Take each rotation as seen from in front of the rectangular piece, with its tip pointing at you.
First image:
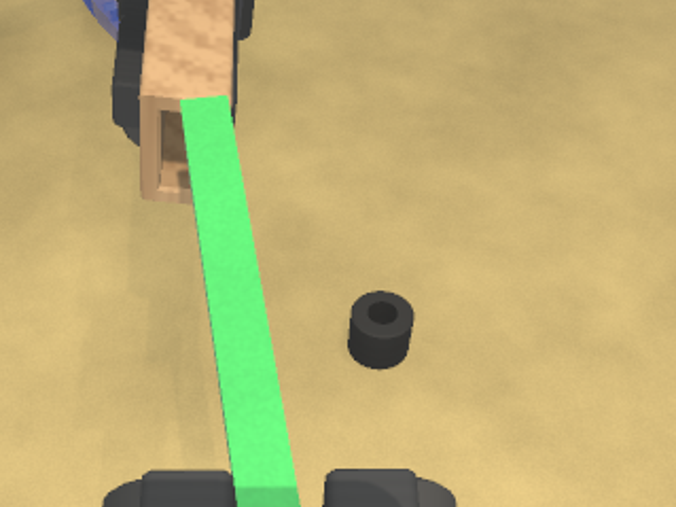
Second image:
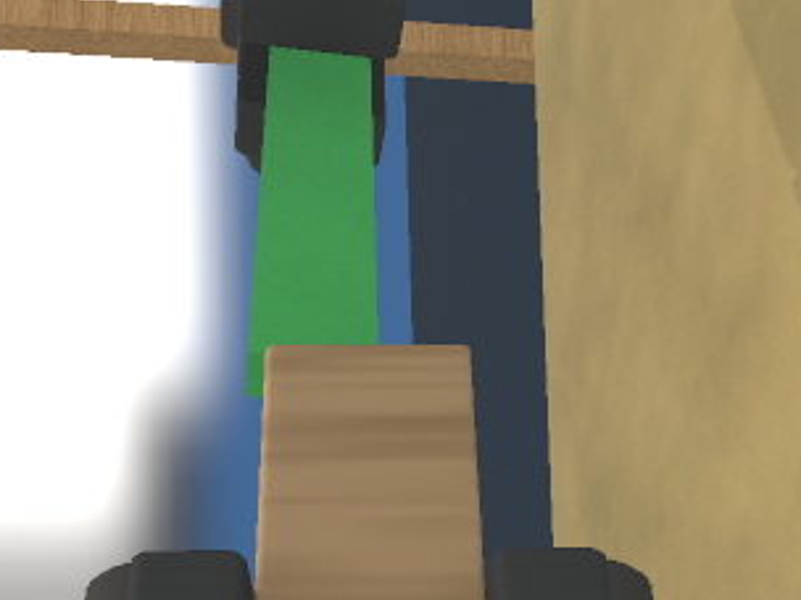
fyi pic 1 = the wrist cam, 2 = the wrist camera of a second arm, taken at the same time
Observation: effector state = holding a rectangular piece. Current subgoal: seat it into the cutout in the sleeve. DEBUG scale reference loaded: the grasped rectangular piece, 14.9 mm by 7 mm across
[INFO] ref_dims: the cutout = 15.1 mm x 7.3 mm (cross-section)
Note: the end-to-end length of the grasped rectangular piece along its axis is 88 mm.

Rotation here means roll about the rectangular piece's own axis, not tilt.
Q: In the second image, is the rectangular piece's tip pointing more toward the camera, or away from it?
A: Toward
